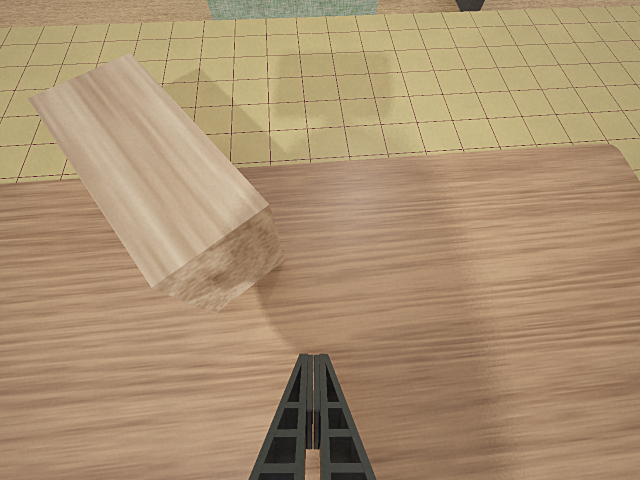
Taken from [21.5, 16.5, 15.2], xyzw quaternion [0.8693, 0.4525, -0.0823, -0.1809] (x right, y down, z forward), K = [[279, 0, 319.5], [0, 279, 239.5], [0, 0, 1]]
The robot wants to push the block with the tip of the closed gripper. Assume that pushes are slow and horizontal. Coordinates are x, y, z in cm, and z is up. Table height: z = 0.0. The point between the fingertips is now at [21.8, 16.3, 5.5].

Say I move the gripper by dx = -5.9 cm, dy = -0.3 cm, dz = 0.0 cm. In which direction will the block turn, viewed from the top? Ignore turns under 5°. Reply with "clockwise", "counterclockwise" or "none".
none
